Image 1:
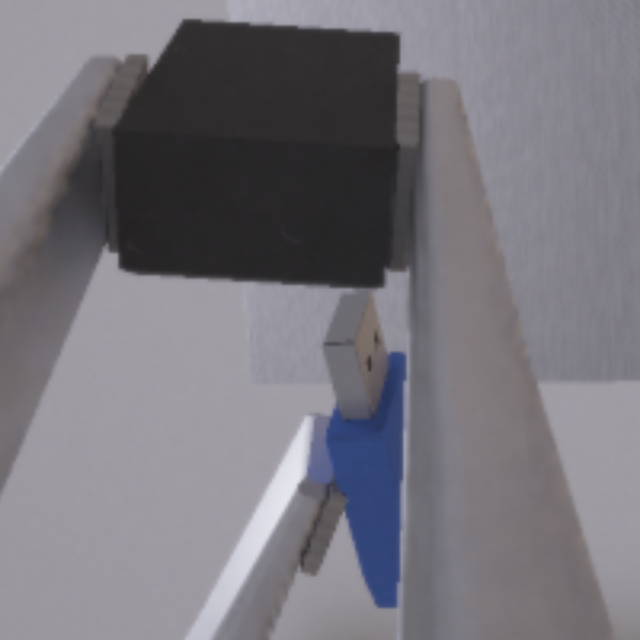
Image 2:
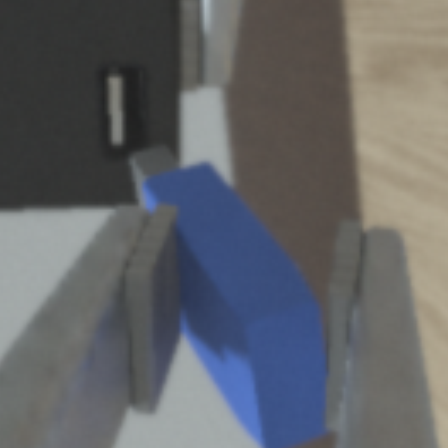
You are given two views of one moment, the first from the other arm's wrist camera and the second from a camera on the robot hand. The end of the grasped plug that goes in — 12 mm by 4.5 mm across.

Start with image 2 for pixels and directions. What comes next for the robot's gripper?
Tilt the grasped plug's tail end 15 degrees left, pivoting on its leading end. Twist it 8 degrees clockwise, as seen from its tail end. Shift the grasped plug 3.1 mm left and 2.9 mm closer to the camera. Then guide it straight in.
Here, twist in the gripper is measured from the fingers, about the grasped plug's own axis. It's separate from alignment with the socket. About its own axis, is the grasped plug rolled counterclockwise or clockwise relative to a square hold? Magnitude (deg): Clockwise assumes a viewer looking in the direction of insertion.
8 degrees counterclockwise
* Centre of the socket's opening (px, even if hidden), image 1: (325, 202)
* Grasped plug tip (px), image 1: (347, 316)
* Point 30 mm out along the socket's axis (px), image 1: (317, 405)
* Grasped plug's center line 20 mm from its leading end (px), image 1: (378, 439)
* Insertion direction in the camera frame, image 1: [0.06, -0.91, -0.41]
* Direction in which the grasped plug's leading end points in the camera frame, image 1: [-0.20, -0.90, -0.39]
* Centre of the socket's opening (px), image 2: (123, 112)
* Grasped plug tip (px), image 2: (155, 191)
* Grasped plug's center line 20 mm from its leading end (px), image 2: (211, 269)
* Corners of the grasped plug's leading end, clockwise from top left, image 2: (128, 153), (164, 143), (180, 226), (145, 237)
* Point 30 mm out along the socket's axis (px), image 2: (130, 221)
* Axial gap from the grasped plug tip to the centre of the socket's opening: 17.6 mm
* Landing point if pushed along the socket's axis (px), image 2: (148, 130)
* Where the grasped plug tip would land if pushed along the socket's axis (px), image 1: (353, 194)
